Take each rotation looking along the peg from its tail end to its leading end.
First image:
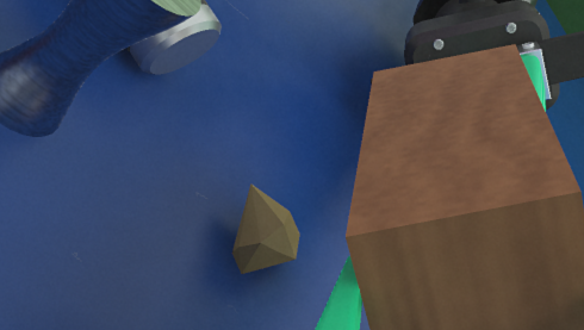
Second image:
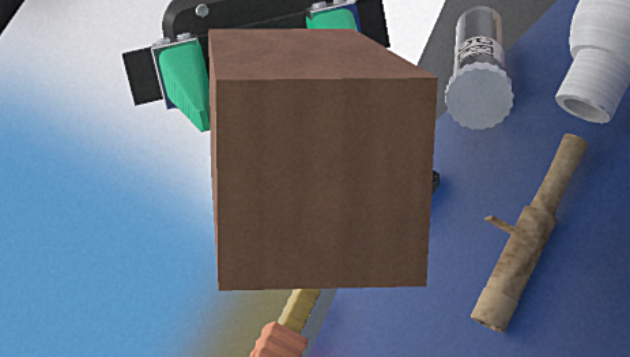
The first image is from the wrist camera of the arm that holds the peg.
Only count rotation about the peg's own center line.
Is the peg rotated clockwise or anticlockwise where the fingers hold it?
anticlockwise
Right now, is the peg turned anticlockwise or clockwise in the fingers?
anticlockwise
